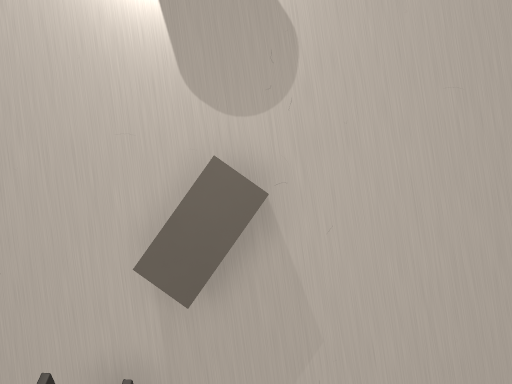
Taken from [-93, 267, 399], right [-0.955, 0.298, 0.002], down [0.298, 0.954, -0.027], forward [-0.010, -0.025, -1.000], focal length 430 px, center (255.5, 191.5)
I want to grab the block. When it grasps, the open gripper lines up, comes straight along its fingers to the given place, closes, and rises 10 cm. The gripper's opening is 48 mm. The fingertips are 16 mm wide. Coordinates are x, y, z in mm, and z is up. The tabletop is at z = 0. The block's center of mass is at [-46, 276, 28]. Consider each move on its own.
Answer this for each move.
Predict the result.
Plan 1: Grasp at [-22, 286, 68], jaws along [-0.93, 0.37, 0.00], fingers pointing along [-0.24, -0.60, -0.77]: The fingers miss it, and close on air.
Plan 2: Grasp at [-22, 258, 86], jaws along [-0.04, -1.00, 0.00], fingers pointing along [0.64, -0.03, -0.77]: The fingers miss it, and close on air.
